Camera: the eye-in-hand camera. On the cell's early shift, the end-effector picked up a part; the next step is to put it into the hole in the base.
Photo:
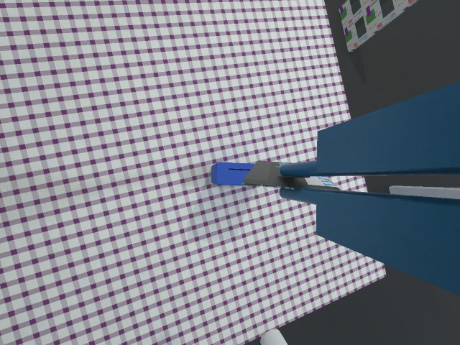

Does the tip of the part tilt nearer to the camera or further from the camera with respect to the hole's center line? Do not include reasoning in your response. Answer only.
Further
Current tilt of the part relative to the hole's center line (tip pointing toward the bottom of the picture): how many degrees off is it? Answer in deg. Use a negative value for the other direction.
-10
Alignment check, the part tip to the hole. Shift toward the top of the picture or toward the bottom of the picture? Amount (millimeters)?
Down, 1.2 mm
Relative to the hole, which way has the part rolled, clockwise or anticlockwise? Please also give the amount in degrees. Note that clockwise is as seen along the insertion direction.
0°
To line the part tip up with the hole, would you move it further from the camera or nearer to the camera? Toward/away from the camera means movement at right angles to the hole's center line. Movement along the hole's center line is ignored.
Nearer
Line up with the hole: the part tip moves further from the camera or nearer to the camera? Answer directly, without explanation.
Nearer
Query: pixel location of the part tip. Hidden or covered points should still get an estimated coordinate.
(284, 162)
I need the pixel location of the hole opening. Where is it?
(246, 169)
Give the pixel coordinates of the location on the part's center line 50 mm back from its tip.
(286, 173)
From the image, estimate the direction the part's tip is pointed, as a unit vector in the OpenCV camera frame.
[0.25, -0.22, 0.94]
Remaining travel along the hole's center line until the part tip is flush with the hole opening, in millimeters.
Hard to tell at this size: roughly 91 to 119 mm. A closer look would help.
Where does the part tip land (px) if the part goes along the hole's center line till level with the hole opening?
(251, 168)
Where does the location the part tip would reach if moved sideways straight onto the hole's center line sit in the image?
(276, 165)
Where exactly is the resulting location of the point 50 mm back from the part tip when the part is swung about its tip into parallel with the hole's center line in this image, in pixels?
(319, 157)
